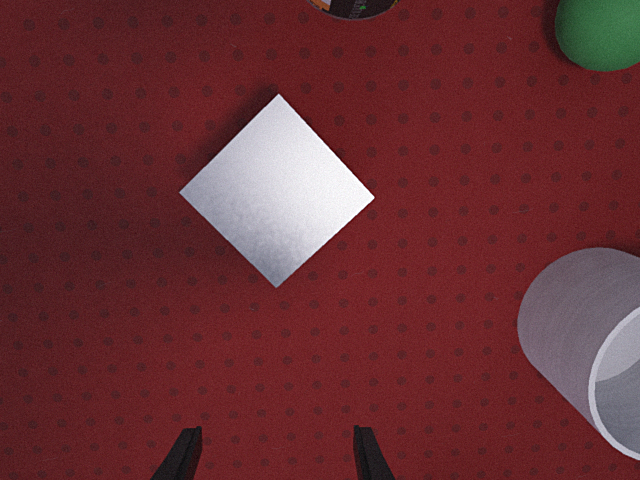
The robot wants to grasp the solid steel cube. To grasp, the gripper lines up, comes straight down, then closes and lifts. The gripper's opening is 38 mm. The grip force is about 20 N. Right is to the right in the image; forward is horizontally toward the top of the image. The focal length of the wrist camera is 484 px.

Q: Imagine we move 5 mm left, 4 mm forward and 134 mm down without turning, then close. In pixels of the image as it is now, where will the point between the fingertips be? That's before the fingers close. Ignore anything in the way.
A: (280, 271)

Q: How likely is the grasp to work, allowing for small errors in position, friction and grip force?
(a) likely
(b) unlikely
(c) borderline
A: b

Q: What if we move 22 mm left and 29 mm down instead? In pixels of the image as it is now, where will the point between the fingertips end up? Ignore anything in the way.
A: (210, 381)

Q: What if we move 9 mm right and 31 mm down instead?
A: (310, 374)

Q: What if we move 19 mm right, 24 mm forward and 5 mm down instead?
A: (350, 339)

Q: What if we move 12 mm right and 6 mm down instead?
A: (325, 420)

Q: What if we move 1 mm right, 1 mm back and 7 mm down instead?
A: (285, 424)

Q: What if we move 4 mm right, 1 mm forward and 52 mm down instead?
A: (297, 345)
